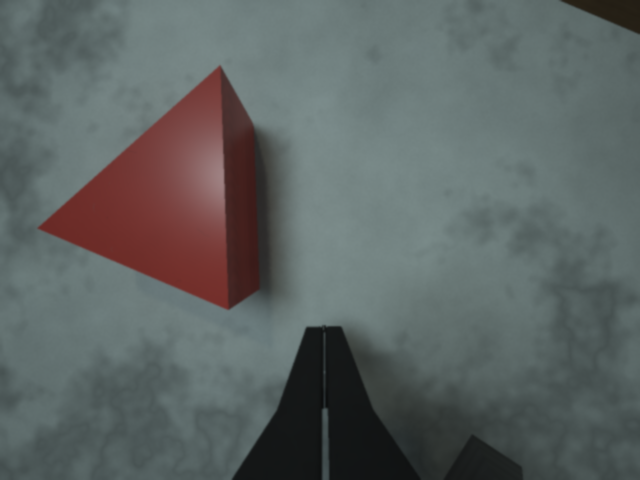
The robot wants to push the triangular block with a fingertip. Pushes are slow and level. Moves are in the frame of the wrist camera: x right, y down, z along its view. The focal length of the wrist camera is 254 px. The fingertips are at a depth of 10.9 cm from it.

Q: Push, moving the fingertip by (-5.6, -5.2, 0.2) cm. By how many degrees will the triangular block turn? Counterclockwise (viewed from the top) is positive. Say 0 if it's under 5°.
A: -30
